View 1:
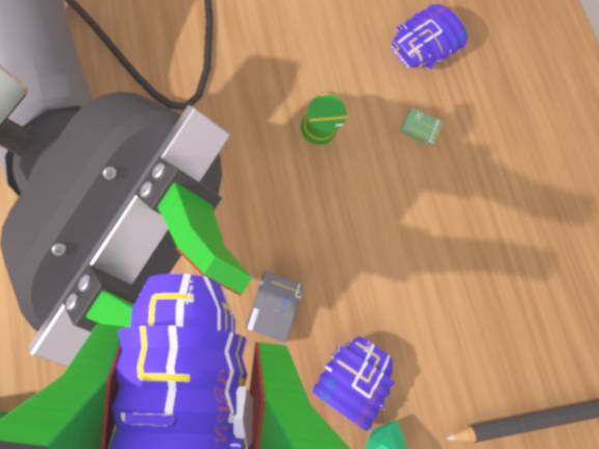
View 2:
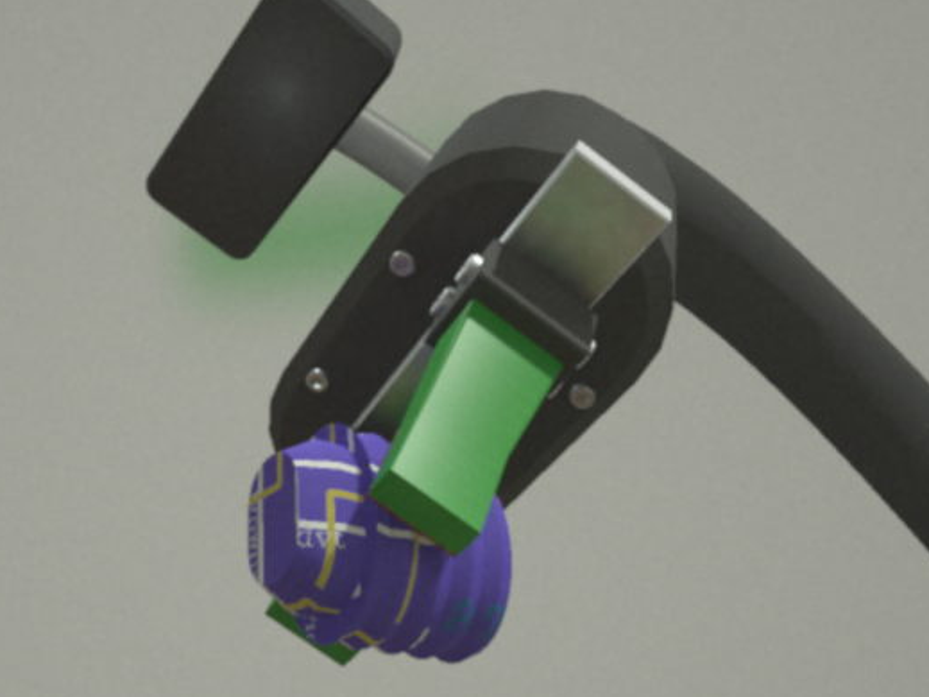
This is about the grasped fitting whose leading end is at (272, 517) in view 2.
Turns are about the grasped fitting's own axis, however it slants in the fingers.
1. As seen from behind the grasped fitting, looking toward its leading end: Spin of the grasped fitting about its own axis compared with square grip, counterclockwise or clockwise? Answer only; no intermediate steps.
Counterclockwise

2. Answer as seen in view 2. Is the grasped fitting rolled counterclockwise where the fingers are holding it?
No

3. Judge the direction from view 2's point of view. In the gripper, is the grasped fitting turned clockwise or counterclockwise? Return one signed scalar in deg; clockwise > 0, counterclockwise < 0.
17
